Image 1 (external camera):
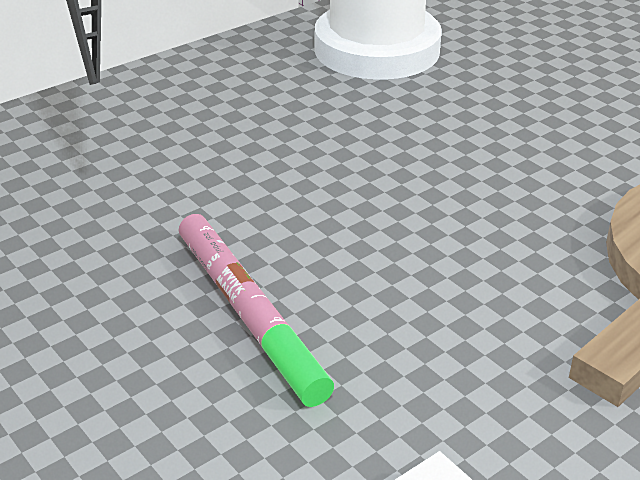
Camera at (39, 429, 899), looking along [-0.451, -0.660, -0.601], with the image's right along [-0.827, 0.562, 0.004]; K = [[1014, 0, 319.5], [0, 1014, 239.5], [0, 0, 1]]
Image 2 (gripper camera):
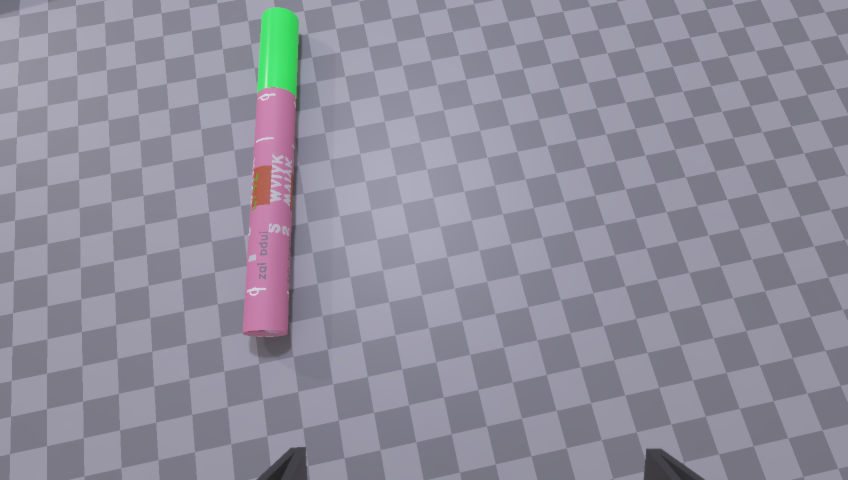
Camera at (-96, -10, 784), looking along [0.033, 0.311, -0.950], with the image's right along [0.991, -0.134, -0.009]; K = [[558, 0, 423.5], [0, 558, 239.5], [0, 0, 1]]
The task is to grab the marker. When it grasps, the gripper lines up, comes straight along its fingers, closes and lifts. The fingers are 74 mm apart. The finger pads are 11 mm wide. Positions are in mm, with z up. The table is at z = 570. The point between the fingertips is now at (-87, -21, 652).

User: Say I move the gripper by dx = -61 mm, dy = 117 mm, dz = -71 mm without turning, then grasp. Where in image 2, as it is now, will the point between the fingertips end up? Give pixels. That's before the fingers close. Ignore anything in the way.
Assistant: (262, 167)

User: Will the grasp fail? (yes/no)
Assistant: no
